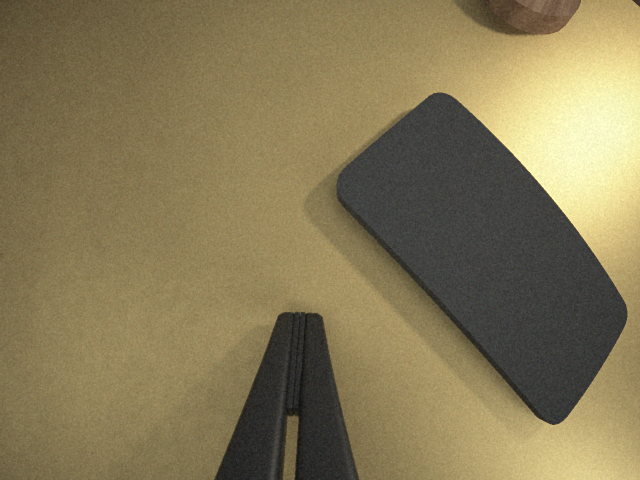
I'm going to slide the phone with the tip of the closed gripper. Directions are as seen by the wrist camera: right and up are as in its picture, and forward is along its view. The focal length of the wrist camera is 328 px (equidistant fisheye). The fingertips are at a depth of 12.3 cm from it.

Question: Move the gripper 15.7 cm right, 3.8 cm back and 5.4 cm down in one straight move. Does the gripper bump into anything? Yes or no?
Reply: No

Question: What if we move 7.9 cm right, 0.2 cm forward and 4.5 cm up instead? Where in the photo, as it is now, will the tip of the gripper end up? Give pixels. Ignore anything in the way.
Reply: [490, 203]
